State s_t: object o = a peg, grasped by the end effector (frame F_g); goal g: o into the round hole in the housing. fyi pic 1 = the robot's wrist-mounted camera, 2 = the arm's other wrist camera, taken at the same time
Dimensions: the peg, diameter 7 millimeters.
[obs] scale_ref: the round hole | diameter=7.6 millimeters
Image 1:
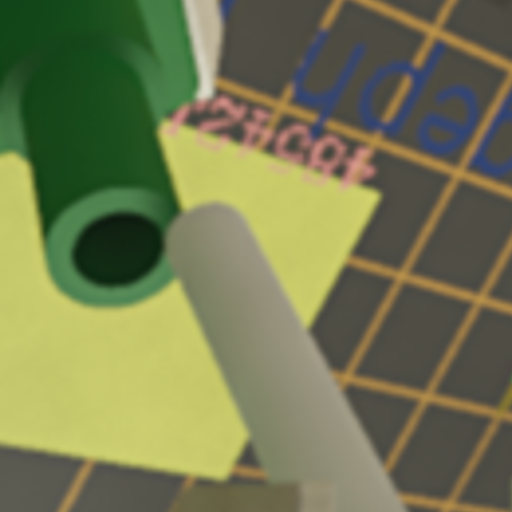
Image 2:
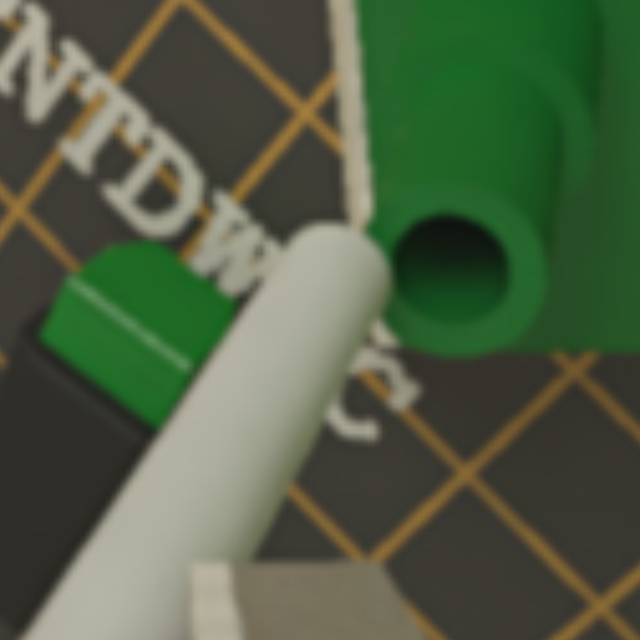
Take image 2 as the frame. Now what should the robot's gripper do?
Swing the peg's rear end 5° right, pivoting on its tip. Shift the peg 6.7 mm right and 2.3 mm to the near side. Then slide it straight in.
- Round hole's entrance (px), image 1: (118, 250)
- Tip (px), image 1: (207, 238)
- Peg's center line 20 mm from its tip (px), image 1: (284, 392)
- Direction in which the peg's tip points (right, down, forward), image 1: [-0.38, -0.42, 0.83]
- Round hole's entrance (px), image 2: (450, 269)
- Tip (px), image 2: (335, 276)
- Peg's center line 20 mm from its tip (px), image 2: (246, 425)
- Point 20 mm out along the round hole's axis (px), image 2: (413, 420)
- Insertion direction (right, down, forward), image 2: [0.28, -0.26, 0.92]
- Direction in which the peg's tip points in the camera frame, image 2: [0.37, -0.26, 0.89]
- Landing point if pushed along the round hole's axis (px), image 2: (339, 266)
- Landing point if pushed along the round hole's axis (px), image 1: (203, 227)
